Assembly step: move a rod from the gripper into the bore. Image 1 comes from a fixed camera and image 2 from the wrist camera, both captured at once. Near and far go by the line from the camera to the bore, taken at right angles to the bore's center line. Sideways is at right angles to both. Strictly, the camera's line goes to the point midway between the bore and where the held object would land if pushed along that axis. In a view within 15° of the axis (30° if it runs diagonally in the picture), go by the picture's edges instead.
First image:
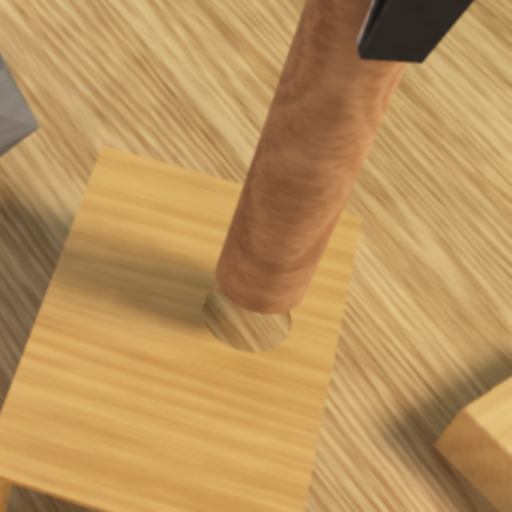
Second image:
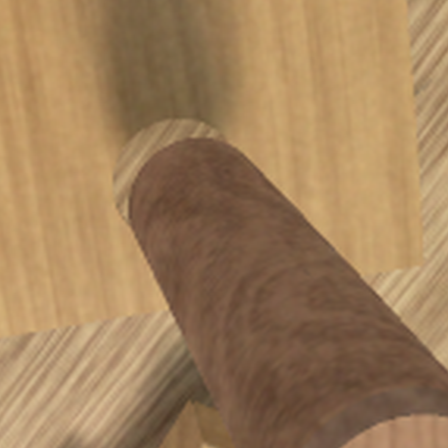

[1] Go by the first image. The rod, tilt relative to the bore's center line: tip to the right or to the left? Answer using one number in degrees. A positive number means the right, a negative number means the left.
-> 1
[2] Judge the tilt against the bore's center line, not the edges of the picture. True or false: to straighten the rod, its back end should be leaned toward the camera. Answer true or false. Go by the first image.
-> true
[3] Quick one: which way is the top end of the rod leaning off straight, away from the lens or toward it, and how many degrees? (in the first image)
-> Away from the lens, 2°
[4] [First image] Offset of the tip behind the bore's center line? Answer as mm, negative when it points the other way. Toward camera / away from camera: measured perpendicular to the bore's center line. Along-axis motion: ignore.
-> 1
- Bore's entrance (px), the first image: (246, 315)
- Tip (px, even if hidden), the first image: (259, 283)
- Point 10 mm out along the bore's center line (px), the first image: (255, 294)
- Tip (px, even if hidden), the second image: (194, 202)
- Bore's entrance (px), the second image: (177, 182)
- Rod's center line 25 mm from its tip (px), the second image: (225, 246)
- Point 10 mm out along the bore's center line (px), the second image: (185, 198)
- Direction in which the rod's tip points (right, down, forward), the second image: [-0.06, -0.36, 0.93]
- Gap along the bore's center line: 14 mm
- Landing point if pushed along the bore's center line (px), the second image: (183, 180)
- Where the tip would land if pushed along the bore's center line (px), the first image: (247, 312)
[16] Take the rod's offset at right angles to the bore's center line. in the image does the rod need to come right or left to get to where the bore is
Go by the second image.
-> left
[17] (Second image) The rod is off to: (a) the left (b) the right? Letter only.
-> b
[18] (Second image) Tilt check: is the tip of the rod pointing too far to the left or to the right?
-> left
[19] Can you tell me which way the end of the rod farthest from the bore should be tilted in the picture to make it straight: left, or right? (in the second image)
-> Left
